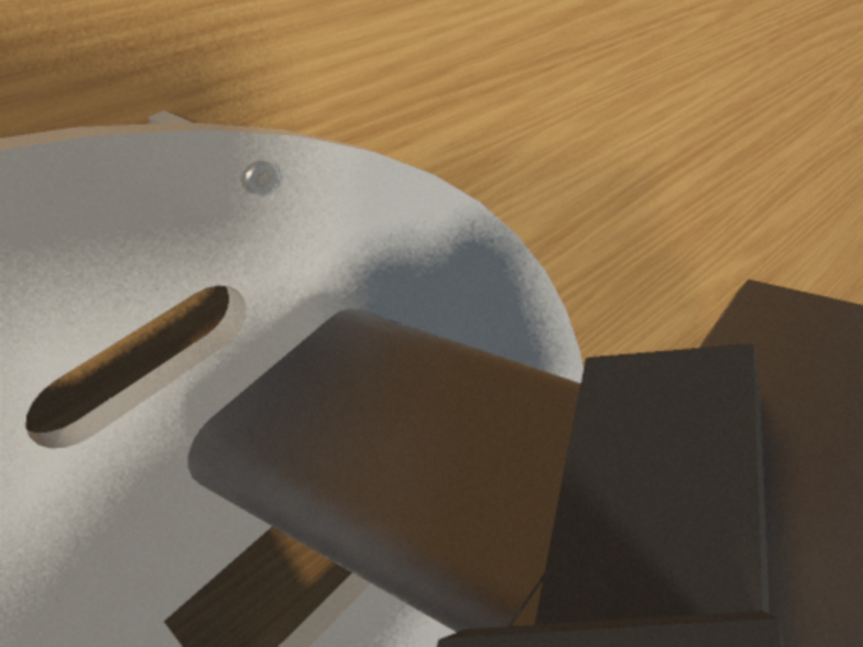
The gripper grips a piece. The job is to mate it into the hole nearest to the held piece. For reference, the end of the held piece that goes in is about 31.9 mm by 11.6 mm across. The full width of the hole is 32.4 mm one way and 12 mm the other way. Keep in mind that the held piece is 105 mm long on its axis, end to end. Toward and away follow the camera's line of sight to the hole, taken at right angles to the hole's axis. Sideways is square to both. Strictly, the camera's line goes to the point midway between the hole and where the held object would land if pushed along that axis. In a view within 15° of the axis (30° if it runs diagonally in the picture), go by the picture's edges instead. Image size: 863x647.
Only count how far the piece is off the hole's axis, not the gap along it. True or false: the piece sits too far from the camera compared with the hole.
True
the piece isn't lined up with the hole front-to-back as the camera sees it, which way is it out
back, away from the camera
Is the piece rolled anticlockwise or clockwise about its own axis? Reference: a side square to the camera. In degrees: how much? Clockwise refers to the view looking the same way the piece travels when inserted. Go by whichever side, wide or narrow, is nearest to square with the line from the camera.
25° clockwise
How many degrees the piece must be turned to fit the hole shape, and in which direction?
2° clockwise
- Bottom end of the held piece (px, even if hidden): (285, 389)
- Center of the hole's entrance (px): (146, 361)
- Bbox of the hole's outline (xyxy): [26, 285, 246, 448]
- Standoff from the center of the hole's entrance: 21.9 mm
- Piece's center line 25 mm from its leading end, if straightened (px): (384, 457)
